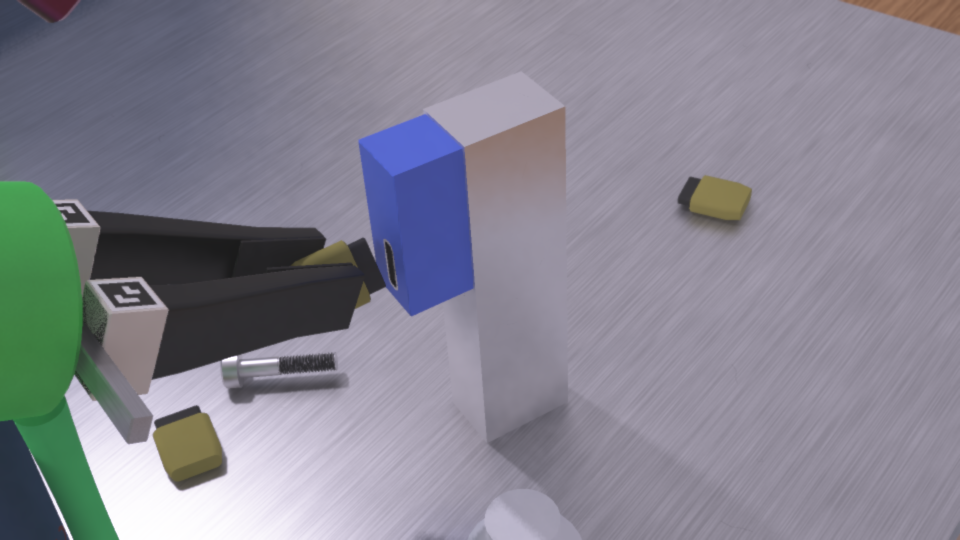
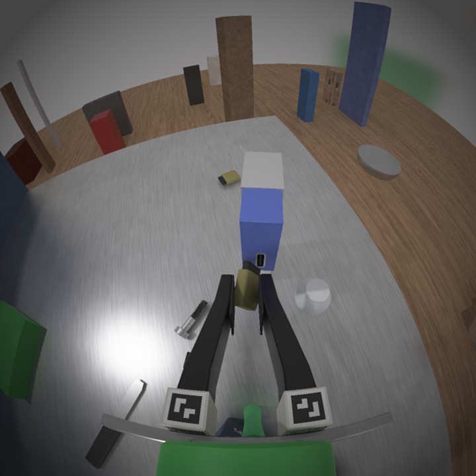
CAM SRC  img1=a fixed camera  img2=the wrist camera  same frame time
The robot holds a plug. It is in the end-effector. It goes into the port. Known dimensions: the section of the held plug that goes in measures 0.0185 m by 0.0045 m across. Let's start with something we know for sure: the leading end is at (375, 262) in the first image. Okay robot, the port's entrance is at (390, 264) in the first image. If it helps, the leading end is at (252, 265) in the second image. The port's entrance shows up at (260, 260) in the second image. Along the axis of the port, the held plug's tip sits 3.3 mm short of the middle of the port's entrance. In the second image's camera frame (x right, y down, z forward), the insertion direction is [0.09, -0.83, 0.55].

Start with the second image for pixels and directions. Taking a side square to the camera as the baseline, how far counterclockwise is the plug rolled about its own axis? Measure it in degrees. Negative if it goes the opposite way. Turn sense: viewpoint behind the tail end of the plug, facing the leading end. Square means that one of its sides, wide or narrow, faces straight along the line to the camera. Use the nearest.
+33
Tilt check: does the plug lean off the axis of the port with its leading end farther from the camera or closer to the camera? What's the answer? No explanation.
Closer
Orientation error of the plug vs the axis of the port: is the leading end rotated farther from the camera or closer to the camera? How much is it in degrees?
Closer, 8°
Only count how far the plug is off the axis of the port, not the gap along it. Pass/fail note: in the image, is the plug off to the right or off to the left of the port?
Off to the left
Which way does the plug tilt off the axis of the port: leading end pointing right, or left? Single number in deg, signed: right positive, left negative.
+6
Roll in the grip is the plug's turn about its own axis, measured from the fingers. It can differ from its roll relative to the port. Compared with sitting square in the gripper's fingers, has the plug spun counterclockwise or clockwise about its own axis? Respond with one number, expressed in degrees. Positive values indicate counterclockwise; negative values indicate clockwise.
+31
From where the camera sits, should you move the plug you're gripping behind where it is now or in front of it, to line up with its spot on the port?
In front
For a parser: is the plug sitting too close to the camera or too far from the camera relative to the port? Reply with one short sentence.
It is too far from the camera.
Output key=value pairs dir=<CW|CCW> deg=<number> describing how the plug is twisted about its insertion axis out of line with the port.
dir=CCW deg=30
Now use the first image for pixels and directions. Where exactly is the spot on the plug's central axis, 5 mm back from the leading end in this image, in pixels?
(361, 268)
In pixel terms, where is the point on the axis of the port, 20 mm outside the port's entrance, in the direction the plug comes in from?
(337, 287)
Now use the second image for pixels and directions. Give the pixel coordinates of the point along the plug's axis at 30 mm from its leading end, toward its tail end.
(244, 308)
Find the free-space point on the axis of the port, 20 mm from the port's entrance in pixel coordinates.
(259, 287)
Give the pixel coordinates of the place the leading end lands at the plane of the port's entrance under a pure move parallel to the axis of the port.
(252, 261)
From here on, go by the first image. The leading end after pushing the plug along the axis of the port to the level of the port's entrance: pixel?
(383, 258)
